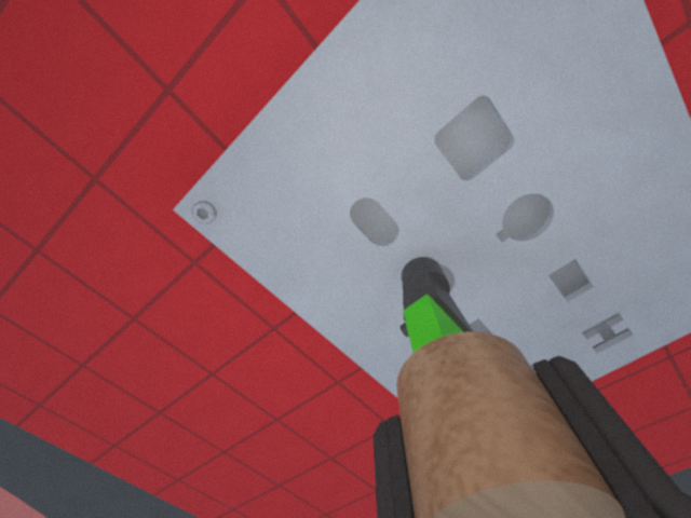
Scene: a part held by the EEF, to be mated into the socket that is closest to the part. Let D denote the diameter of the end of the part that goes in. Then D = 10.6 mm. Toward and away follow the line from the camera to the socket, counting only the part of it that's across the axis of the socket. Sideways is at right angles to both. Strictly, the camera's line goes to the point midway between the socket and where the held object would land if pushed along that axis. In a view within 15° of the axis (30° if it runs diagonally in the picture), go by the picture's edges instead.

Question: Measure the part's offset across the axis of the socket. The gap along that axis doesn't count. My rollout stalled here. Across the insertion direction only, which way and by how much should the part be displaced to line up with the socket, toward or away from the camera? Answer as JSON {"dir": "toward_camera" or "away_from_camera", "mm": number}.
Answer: {"dir": "away_from_camera", "mm": 5.8}

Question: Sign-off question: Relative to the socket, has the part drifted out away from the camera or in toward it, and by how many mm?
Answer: In toward the camera, 5.8 mm

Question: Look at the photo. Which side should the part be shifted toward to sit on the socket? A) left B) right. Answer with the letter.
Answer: B
